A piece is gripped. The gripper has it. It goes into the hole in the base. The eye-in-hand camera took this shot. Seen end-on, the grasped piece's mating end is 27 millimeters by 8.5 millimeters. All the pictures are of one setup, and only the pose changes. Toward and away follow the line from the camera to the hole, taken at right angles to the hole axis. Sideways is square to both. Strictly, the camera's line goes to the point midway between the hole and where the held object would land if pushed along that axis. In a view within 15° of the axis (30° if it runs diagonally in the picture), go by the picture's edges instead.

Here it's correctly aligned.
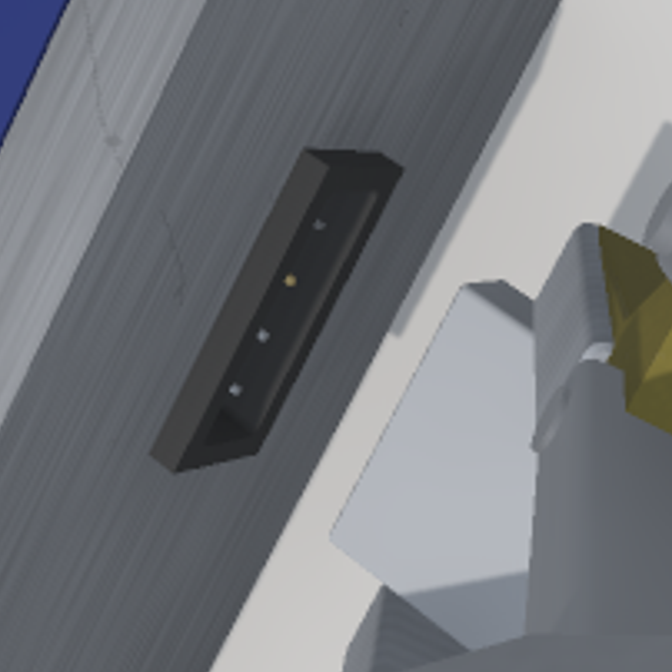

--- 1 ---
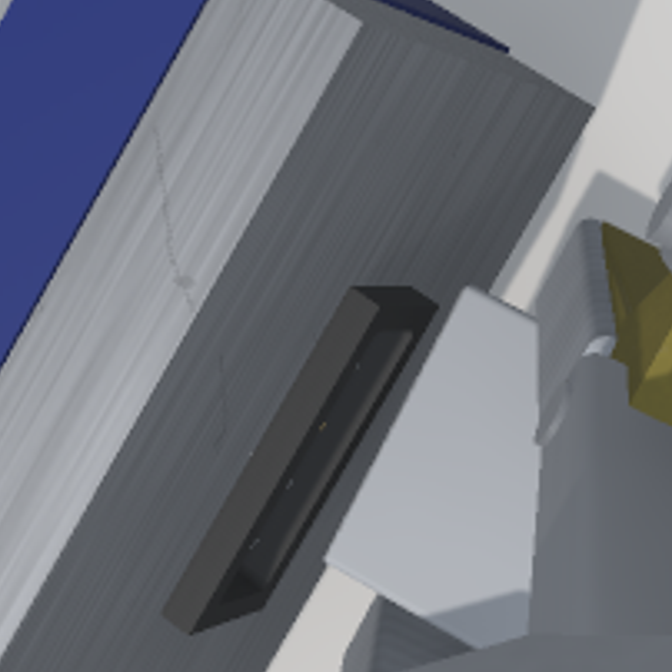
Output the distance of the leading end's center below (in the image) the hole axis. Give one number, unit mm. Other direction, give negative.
-7.4
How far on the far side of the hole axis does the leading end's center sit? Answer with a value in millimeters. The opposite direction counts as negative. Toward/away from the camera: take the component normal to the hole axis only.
4.0
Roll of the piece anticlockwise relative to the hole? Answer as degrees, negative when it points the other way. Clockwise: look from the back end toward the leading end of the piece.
-9
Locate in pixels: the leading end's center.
x=405, y=422

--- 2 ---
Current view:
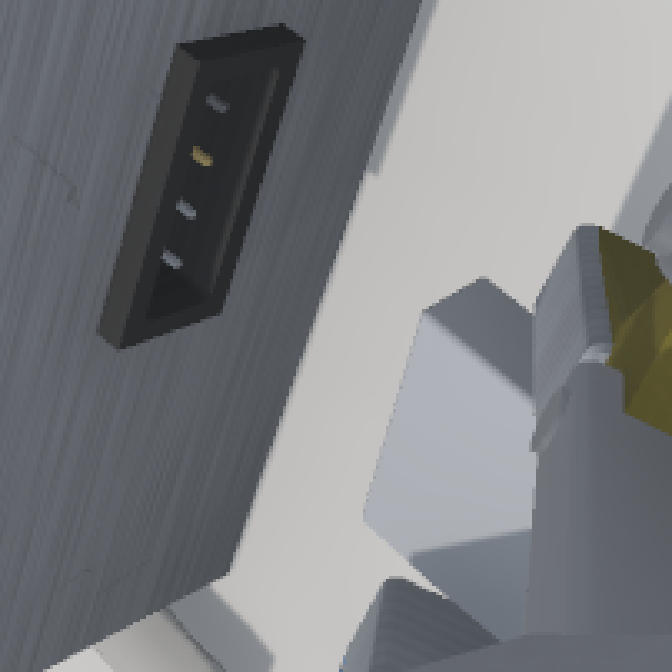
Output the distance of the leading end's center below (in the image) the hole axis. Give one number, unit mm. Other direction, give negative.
2.8
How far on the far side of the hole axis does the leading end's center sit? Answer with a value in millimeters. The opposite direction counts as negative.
3.4
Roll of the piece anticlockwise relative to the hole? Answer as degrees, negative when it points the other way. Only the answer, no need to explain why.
9
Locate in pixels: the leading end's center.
x=420, y=400

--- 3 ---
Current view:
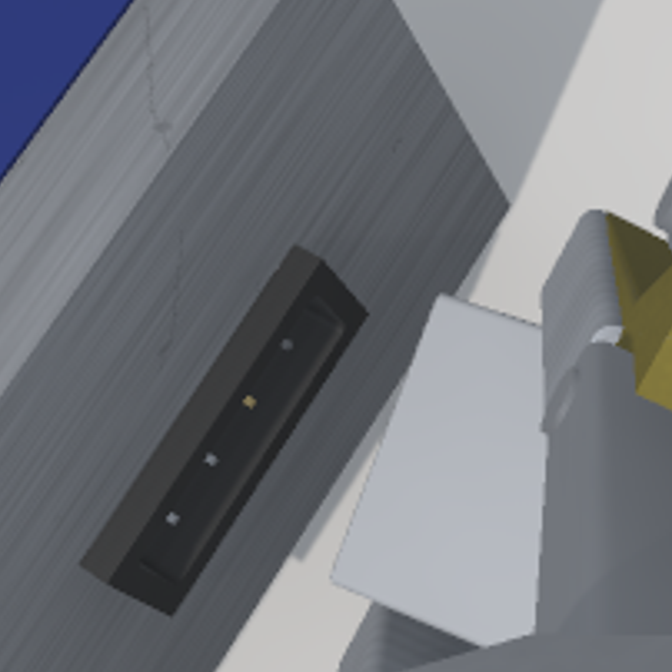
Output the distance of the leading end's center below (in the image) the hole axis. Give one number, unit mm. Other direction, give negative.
-6.8
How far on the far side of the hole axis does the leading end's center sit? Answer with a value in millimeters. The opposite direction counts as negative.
6.9
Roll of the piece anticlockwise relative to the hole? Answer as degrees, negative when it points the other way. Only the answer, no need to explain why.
9
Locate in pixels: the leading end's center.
x=402, y=441

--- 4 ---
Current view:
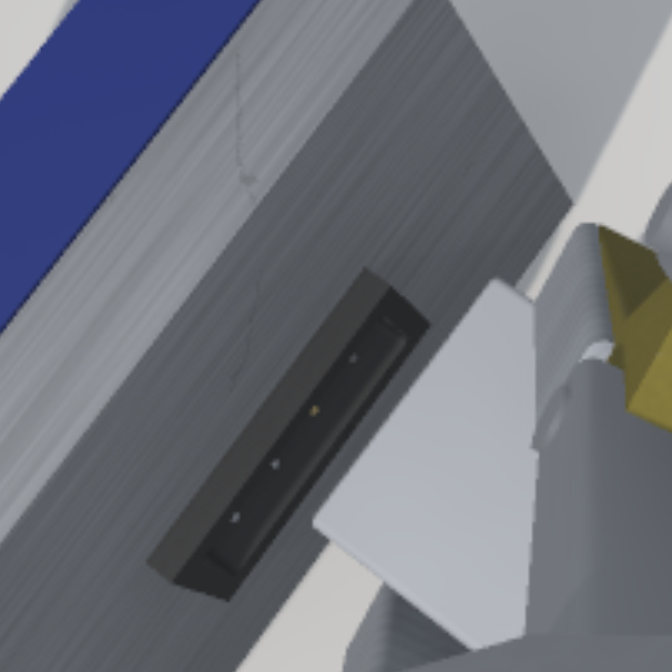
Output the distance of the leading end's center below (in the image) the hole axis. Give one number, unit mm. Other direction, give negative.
-8.5
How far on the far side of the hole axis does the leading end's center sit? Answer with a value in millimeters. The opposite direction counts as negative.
-4.2
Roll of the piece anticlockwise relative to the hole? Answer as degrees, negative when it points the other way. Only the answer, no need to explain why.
-2
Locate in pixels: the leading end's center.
x=414, y=407

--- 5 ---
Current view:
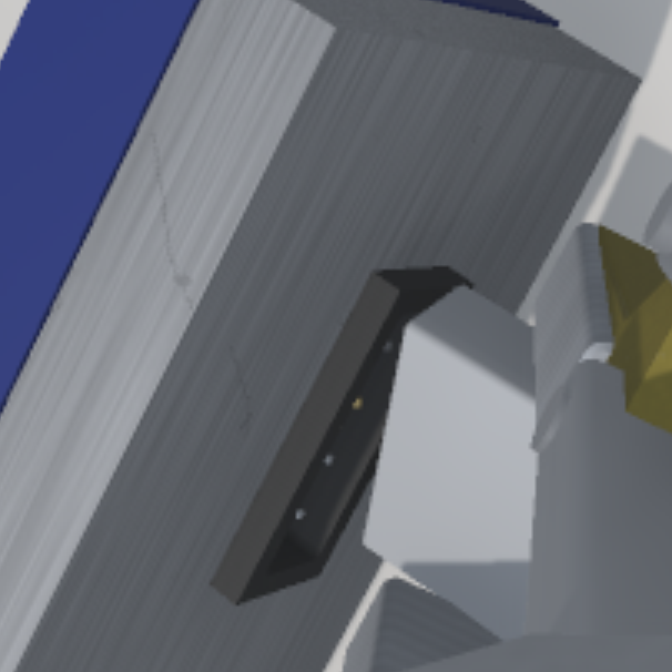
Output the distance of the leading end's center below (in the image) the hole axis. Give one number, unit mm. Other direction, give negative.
-4.5
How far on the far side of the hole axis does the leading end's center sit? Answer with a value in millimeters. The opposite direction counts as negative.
0.9
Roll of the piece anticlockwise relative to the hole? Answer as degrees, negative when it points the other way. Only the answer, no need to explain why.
26
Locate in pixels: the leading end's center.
x=410, y=417

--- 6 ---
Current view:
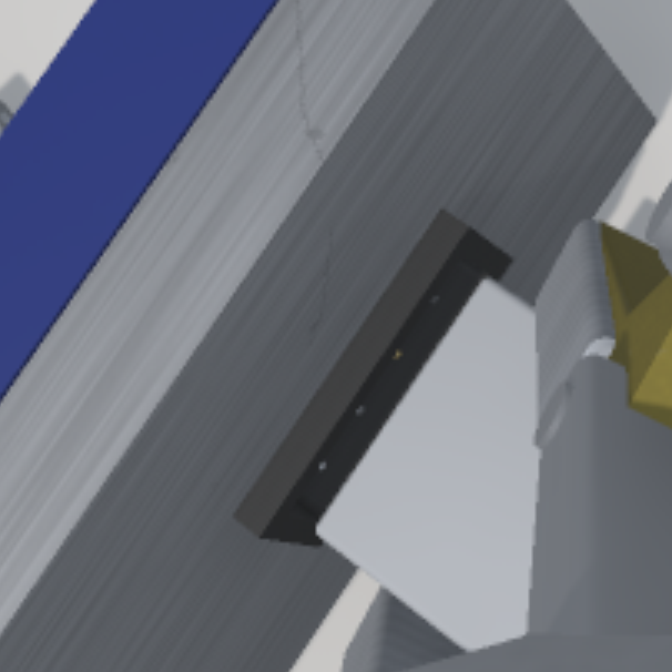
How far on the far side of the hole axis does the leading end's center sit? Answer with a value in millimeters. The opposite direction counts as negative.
-0.2
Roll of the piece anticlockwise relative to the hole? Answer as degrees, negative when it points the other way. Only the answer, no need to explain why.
0
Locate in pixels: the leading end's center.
x=414, y=408

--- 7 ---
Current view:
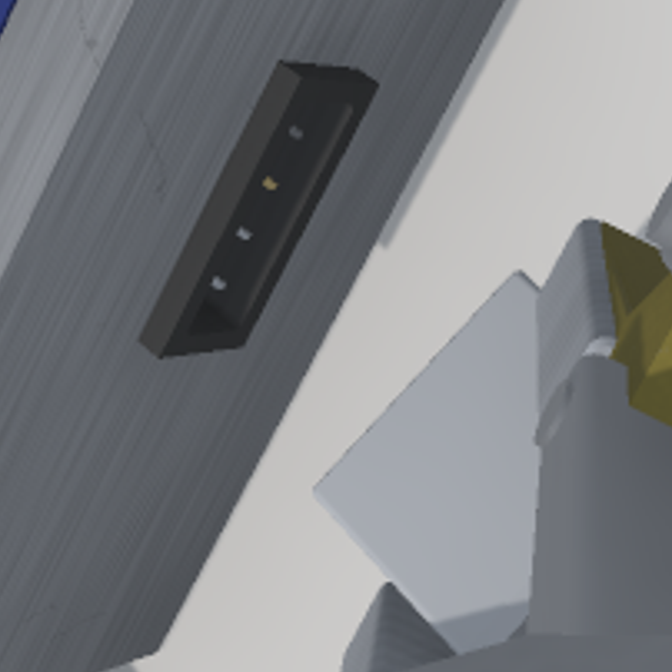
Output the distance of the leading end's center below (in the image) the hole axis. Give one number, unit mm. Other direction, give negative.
3.4
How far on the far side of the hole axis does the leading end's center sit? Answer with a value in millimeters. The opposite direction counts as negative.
-7.0
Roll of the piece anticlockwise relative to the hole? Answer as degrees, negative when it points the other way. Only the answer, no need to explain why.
-22
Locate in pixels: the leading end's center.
x=429, y=390
